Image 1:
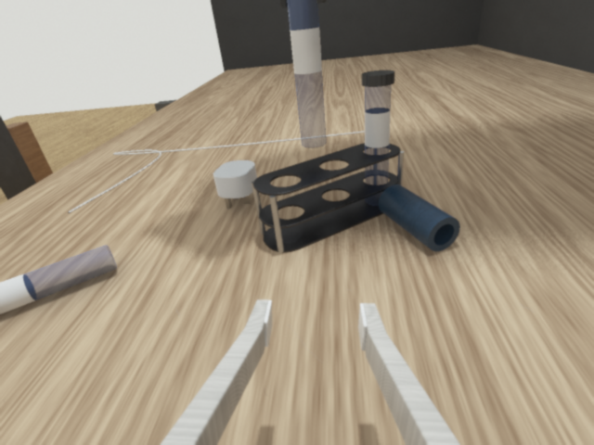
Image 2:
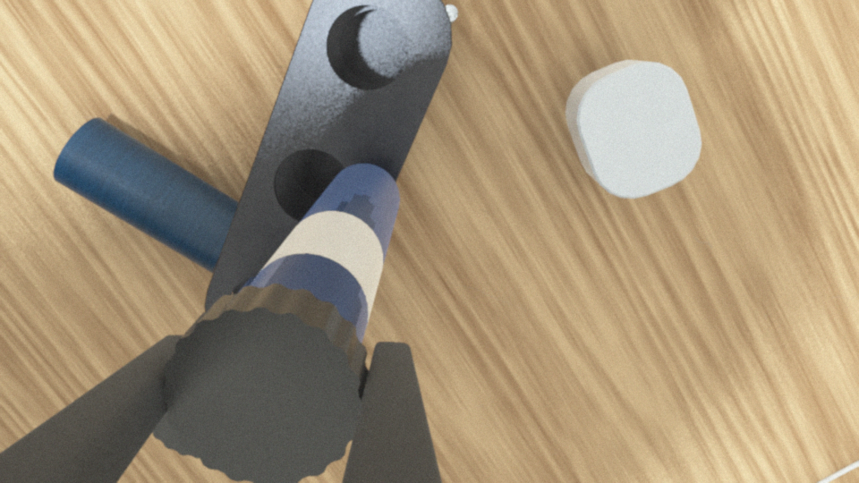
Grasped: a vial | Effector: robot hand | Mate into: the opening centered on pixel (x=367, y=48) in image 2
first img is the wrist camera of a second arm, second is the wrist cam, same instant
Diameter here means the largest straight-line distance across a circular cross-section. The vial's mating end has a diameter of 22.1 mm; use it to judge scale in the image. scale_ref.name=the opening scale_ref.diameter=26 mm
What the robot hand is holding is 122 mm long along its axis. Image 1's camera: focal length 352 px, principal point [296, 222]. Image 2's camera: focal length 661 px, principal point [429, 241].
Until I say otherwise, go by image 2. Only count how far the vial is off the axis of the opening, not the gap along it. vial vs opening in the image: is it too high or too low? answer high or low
low
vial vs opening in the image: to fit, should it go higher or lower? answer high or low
high
